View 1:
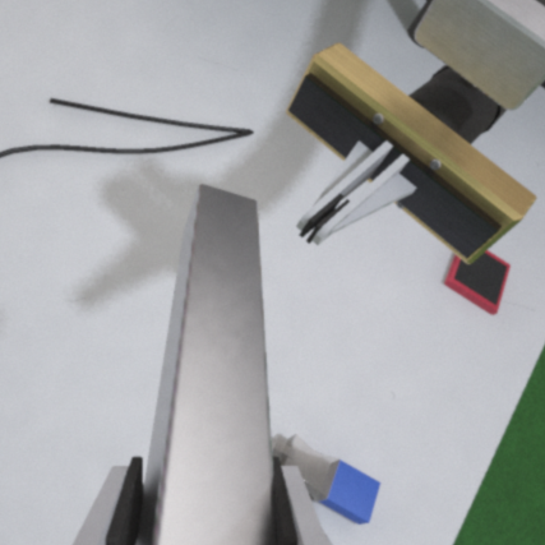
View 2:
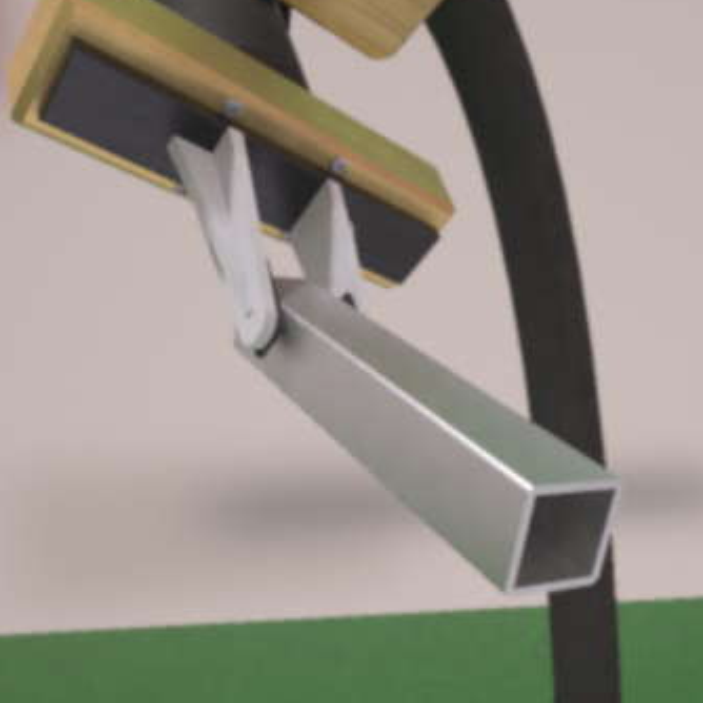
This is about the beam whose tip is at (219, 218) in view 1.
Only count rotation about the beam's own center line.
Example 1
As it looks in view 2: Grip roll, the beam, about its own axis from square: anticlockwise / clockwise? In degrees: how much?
Anticlockwise, 17.8 degrees
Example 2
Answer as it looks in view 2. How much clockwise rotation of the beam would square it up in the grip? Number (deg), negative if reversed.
17.8
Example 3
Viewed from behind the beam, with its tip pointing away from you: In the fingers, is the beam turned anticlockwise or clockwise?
Clockwise
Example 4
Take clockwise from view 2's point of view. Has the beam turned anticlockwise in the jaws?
Yes
